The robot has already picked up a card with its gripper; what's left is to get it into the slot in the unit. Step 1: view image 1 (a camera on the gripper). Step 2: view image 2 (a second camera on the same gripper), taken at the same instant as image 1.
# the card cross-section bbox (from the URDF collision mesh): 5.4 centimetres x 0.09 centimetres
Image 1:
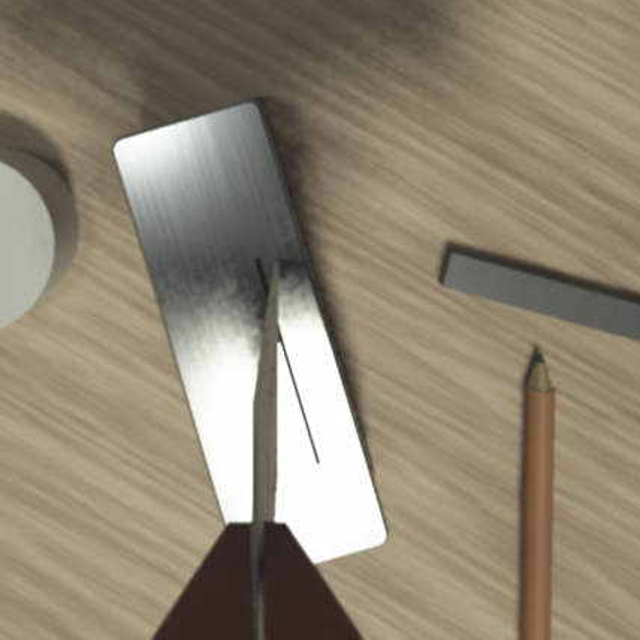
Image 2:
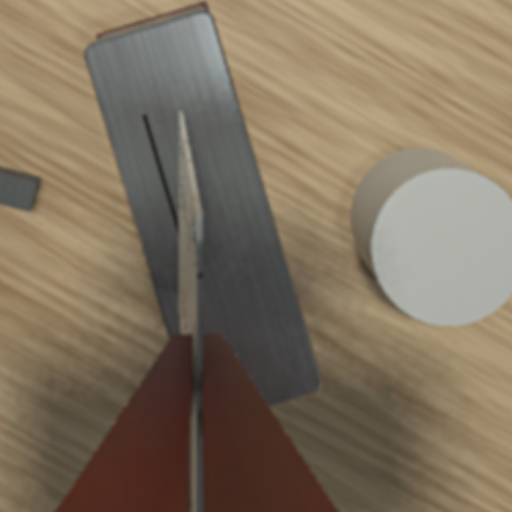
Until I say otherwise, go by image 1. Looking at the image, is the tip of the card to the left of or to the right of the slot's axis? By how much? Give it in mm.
Left, 2.8 mm
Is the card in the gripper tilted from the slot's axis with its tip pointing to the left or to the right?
Right
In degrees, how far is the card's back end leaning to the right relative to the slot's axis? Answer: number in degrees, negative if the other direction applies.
-2.1
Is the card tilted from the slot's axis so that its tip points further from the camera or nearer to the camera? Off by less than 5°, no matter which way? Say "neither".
neither
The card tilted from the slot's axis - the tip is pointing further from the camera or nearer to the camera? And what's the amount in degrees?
Nearer, 0.5°
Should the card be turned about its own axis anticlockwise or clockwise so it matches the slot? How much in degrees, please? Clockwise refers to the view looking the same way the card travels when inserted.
Anticlockwise, 16.7°
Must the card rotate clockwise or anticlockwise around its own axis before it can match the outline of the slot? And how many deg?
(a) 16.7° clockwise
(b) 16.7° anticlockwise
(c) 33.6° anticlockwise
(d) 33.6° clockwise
b
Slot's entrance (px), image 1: (287, 361)
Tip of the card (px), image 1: (276, 370)
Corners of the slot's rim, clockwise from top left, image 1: (255, 262), (260, 260), (320, 460), (315, 462)
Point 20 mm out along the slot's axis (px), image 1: (289, 391)
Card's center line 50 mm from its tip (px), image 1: (267, 471)
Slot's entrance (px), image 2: (170, 203)
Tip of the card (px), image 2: (180, 205)
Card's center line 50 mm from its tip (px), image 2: (188, 285)
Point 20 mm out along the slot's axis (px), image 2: (169, 229)
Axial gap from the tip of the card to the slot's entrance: 4.2 mm
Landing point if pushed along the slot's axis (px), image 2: (180, 200)
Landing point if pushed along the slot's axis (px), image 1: (276, 364)
